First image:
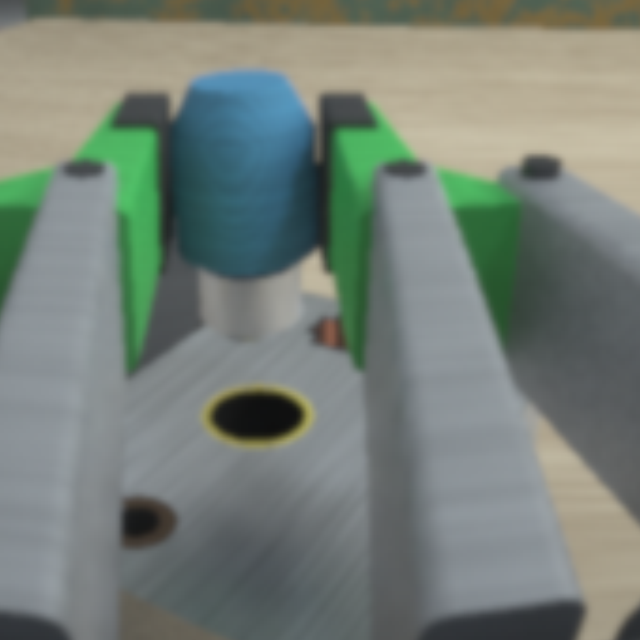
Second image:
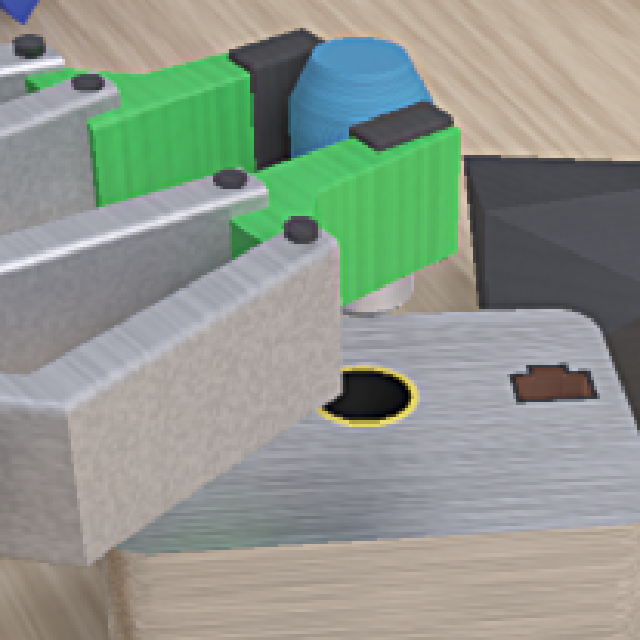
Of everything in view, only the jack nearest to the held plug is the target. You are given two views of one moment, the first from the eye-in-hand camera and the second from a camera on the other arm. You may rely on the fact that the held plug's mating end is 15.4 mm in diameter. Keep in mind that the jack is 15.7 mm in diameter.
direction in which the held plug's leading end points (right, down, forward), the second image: [-0.05, 0.76, 0.65]
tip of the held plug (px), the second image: (364, 301)
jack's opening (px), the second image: (363, 395)
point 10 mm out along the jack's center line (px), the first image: (256, 364)

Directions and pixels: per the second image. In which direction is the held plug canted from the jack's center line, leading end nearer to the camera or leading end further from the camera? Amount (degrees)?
2° nearer
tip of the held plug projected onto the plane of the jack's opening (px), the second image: (365, 393)
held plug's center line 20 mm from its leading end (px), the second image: (362, 181)
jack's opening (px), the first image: (257, 414)
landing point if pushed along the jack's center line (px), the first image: (254, 412)
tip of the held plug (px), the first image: (253, 325)
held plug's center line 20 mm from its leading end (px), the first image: (245, 207)
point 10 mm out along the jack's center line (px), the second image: (363, 342)

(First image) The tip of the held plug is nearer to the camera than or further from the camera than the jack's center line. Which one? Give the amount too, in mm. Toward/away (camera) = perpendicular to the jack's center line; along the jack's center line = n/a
0.7 mm further

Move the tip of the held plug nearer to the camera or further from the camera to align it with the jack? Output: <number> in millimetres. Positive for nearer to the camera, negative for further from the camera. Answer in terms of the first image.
+0.7
